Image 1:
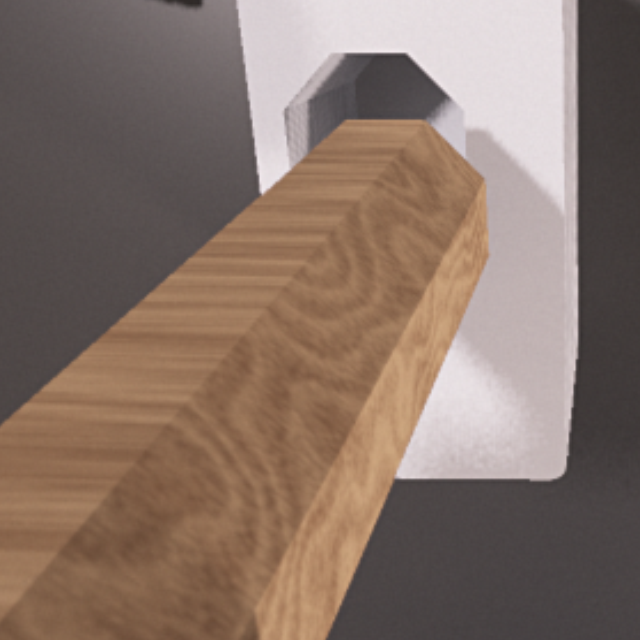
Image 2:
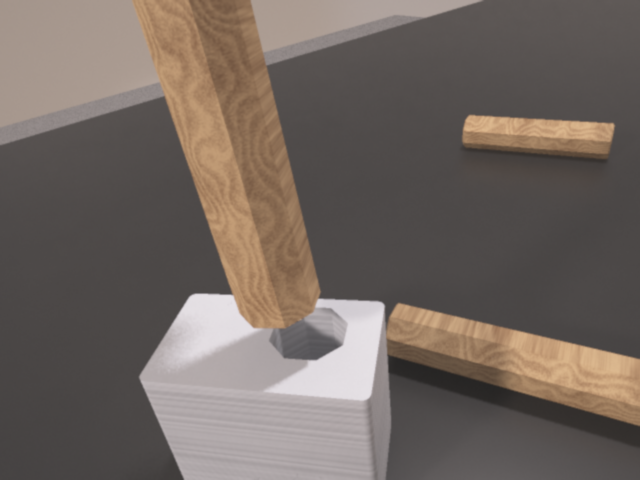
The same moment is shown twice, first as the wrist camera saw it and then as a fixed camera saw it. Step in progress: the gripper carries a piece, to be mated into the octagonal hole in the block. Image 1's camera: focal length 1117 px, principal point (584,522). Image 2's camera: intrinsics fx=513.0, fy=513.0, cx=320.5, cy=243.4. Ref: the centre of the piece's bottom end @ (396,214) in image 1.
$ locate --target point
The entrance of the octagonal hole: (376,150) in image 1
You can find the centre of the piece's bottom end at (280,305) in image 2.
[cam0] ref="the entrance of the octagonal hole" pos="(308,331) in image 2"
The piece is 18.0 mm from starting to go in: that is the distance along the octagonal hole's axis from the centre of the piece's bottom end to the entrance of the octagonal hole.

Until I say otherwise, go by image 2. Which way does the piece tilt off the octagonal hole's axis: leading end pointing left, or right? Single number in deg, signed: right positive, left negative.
4
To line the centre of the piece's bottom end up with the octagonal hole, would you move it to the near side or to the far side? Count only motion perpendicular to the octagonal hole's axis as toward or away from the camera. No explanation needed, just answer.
Far side
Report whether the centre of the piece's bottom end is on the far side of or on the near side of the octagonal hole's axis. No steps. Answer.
Near side
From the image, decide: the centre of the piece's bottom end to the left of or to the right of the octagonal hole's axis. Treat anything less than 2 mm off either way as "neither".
Left
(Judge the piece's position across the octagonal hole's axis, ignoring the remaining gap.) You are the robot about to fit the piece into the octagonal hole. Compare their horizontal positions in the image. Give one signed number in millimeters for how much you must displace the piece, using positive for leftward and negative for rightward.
-8.3 mm
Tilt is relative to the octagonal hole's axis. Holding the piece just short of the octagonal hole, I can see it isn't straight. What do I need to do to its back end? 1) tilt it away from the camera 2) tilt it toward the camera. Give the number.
2
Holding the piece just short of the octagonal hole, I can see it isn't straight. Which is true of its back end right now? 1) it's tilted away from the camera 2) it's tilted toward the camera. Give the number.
1
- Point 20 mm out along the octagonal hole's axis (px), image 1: (350,170)
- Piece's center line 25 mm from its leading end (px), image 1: (357,270)
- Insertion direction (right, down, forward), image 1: [0.02, -0.44, 0.90]
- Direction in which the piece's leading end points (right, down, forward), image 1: [0.06, -0.52, 0.85]
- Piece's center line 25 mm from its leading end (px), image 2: (263,246)
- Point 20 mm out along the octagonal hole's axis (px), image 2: (301,291)
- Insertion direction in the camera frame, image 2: [0.11, 0.83, 0.54]
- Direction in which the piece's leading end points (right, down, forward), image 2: [0.19, 0.85, 0.49]
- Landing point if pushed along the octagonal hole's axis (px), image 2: (288,341)
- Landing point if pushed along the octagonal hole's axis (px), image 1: (415,192)
